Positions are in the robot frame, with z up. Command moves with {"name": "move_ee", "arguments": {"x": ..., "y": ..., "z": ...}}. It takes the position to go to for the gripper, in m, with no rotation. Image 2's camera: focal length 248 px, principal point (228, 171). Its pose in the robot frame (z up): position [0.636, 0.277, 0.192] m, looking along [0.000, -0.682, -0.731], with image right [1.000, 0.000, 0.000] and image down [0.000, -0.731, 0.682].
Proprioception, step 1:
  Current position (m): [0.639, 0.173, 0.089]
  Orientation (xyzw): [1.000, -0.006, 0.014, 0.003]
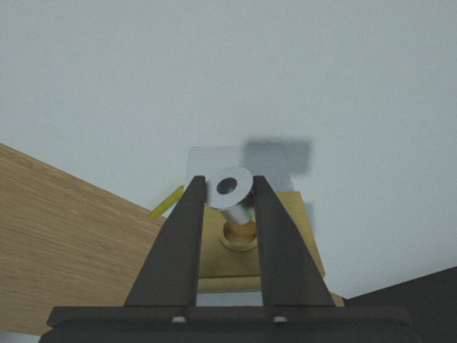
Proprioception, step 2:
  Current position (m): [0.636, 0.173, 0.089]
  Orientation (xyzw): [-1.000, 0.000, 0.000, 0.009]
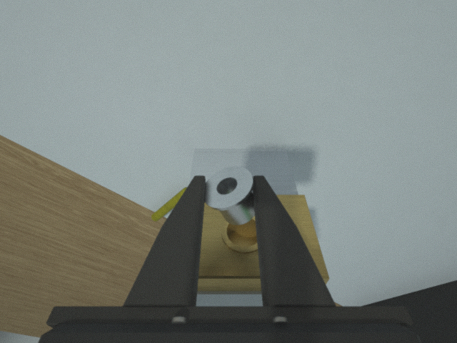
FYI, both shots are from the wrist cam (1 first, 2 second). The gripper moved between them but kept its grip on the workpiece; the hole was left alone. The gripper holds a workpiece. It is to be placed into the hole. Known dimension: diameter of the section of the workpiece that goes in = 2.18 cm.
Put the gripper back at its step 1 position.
{"name": "move_ee", "arguments": {"x": 0.639, "y": 0.173, "z": 0.089}}
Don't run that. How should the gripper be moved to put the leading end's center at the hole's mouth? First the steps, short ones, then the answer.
Now at [0.636, 0.173, 0.089]
Move by [0.003, -0.024, -0.001]
x: 0.636 + 0.003 = 0.639
y: 0.173 - 0.024 = 0.149
z: 0.089 - 0.001 = 0.088
Answer: {"name": "move_ee", "arguments": {"x": 0.639, "y": 0.149, "z": 0.088}}
